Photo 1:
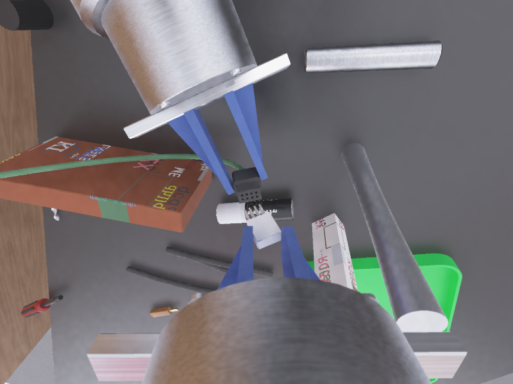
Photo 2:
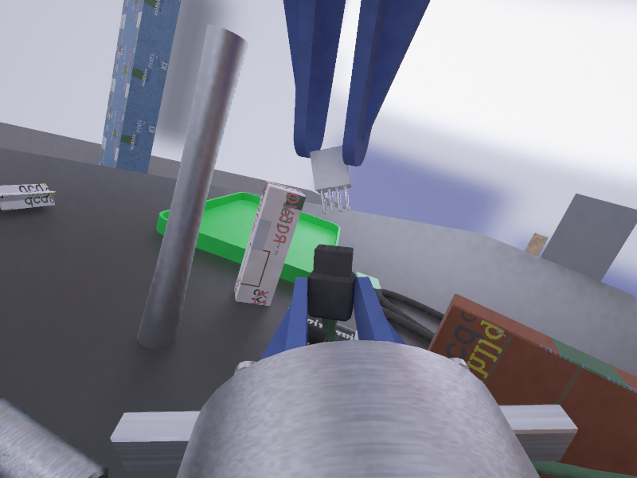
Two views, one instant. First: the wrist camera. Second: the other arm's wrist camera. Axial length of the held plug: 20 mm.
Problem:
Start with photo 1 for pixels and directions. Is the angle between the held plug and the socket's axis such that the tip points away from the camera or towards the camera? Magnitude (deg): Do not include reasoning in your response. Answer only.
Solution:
13.5° towards
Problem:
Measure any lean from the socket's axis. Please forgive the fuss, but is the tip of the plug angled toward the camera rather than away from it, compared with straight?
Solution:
Yes
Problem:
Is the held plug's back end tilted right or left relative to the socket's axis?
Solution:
right
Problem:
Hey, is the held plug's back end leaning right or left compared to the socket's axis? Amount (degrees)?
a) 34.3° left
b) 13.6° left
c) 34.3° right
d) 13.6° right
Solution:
d
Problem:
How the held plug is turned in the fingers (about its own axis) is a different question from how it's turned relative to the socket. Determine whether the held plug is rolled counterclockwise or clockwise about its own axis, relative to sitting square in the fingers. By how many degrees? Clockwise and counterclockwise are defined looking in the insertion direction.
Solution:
6.7° counterclockwise
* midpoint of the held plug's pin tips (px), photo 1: (252, 209)
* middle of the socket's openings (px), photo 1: (249, 196)
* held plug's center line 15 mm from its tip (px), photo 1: (265, 232)
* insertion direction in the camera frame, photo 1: [-0.13, -0.50, 0.86]
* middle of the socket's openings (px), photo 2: (334, 247)
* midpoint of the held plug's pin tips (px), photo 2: (336, 211)
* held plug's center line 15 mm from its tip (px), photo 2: (330, 166)
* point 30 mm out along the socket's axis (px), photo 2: (340, 154)
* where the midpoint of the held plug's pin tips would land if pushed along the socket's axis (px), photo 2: (334, 247)
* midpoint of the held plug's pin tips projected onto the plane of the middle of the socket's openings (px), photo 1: (249, 196)
